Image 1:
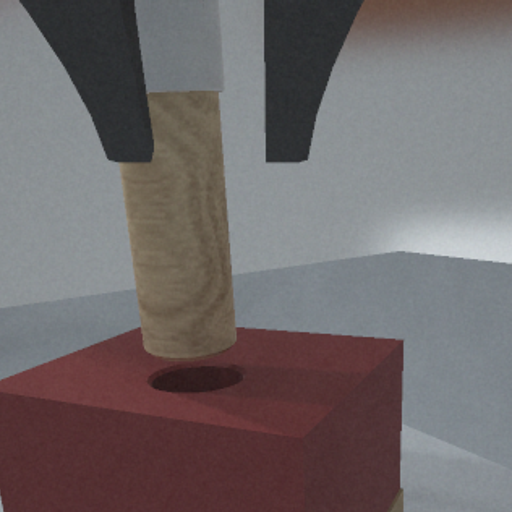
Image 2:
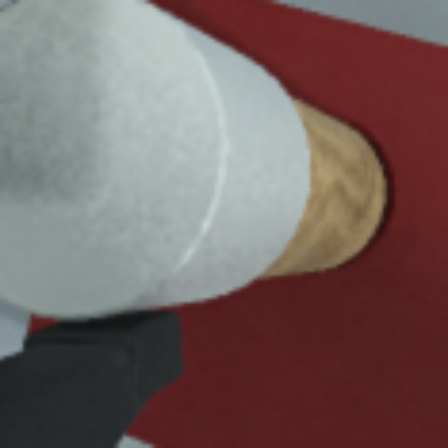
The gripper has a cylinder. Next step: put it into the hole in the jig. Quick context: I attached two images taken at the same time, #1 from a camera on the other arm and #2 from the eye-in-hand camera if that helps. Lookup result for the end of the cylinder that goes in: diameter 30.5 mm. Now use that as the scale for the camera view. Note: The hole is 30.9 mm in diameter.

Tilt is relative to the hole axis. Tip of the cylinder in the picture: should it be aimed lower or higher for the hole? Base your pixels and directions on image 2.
higher
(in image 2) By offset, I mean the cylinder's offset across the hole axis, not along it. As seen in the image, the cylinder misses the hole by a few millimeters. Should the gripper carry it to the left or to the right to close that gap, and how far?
To the left, 1.3 mm
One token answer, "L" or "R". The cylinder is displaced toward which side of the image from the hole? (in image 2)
R
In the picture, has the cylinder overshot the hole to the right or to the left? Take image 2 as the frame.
It has overshot to the right.
